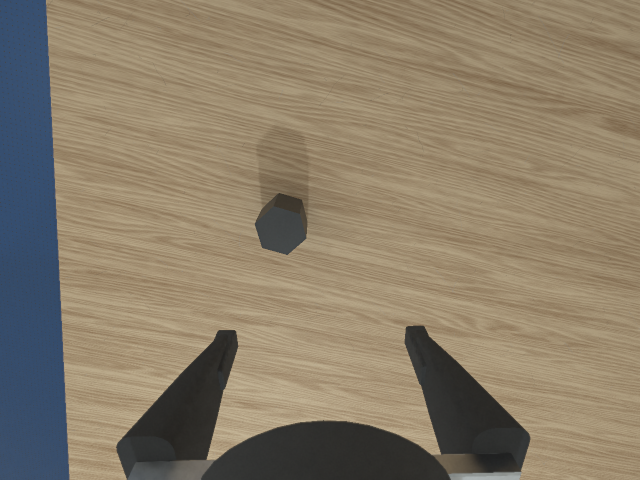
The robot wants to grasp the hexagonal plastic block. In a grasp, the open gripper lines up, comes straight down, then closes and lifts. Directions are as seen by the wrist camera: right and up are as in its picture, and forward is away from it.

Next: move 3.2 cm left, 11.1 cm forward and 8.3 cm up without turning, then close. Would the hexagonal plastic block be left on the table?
Yes

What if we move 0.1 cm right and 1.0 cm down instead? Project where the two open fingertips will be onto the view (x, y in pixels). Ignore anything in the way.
(239, 361) and (406, 357)

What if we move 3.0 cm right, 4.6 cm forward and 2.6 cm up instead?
(308, 270) and (437, 267)

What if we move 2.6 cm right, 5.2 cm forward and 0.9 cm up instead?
(301, 299) and (426, 296)

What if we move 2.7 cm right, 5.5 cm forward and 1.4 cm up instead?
(303, 290) and (426, 287)
